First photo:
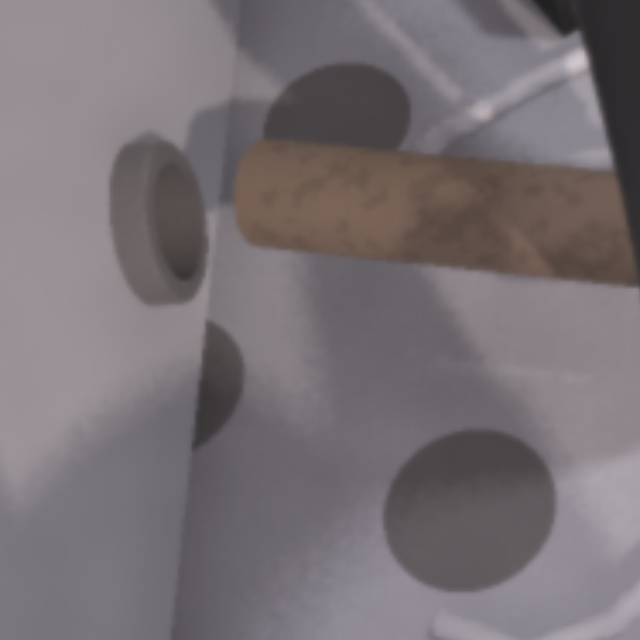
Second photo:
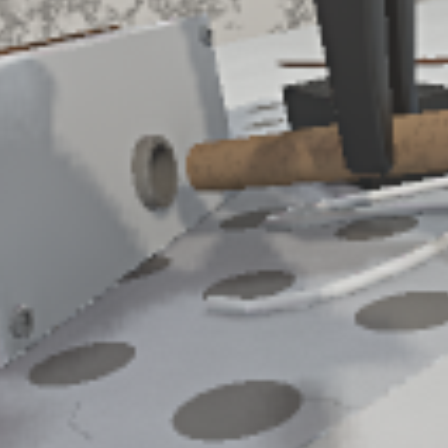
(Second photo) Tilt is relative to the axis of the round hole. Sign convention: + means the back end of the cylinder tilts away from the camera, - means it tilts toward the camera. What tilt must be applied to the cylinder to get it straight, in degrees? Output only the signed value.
+14.7

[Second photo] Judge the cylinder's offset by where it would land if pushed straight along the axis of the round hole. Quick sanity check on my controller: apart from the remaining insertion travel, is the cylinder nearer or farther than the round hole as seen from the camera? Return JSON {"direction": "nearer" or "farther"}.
{"direction": "farther"}

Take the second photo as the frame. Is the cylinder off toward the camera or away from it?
away

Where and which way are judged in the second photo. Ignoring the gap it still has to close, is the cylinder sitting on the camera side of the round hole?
No
